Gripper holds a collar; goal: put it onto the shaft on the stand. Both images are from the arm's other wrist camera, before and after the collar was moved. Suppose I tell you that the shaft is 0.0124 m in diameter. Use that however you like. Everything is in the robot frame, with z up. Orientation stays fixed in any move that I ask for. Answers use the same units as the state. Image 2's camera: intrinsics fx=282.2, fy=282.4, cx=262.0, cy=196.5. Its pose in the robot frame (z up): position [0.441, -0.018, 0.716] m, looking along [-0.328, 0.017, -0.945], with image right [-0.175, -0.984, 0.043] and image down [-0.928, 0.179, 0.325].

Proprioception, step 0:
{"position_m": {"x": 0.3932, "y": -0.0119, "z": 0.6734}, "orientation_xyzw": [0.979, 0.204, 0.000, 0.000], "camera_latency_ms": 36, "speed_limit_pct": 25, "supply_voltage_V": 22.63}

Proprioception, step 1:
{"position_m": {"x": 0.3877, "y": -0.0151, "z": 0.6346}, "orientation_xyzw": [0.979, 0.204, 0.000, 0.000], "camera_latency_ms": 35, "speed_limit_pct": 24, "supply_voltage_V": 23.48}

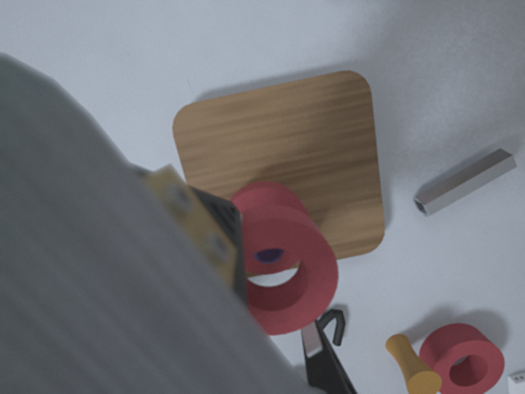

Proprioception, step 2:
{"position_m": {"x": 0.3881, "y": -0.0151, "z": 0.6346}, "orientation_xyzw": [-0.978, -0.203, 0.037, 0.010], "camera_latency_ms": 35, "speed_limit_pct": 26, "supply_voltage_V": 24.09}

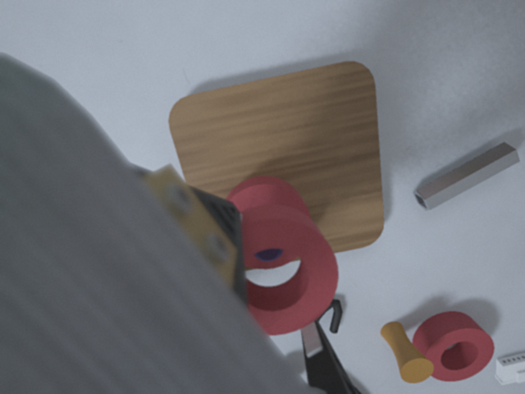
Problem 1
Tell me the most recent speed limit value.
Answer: 26%
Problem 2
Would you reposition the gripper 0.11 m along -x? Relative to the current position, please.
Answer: {"x": -0.1100, "y": 0.0000, "z": 0.0000}
